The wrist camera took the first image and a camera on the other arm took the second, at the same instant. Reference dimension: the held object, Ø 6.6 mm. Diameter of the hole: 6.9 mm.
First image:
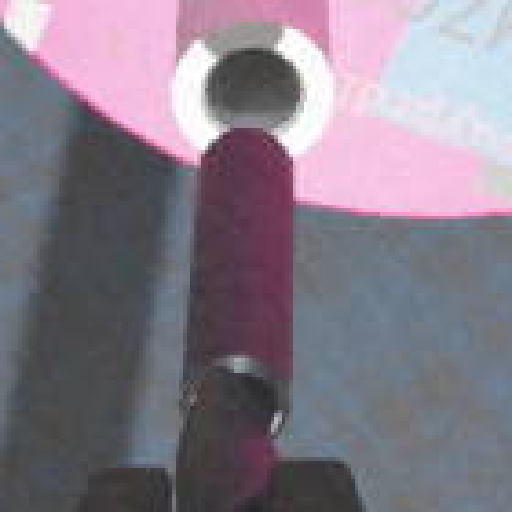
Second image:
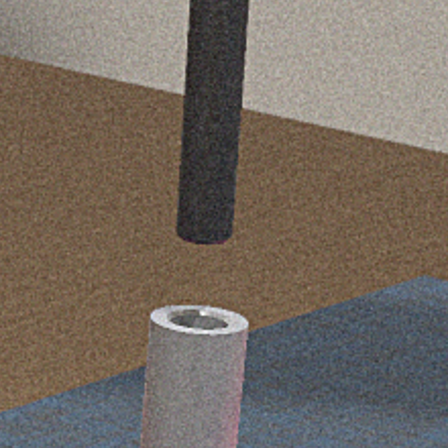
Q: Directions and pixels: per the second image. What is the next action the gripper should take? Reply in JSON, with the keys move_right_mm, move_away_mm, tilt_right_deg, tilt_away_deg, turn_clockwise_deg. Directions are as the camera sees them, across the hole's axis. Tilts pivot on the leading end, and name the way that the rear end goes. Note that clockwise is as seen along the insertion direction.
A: {"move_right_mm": 0.3, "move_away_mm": 0.5, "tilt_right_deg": 1, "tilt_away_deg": 1, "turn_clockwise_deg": 0}
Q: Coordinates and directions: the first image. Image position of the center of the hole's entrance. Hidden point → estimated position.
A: (253, 94)
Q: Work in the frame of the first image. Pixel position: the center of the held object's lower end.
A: (246, 165)
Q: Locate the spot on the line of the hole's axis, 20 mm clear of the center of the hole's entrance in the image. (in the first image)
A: (254, 237)
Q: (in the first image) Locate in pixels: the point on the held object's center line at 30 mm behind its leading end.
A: (234, 418)
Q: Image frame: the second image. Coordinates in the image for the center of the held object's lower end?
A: (203, 238)
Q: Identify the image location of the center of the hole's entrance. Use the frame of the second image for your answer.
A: (199, 319)
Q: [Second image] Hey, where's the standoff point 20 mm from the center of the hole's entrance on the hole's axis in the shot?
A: (214, 152)
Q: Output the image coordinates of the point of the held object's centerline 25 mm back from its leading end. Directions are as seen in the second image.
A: (218, 20)
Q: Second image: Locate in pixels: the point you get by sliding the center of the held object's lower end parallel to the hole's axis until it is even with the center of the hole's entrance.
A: (196, 320)
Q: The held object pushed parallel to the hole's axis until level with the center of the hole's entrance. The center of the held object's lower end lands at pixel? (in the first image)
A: (246, 98)
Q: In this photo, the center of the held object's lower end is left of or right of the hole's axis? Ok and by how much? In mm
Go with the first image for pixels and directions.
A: Left, 0.5 mm
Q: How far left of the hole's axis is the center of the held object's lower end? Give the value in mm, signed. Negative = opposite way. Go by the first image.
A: 0.5
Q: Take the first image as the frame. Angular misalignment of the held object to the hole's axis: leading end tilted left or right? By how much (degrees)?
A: Right, 1.4°
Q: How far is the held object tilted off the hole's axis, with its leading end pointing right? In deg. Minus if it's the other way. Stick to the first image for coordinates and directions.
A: 1.4
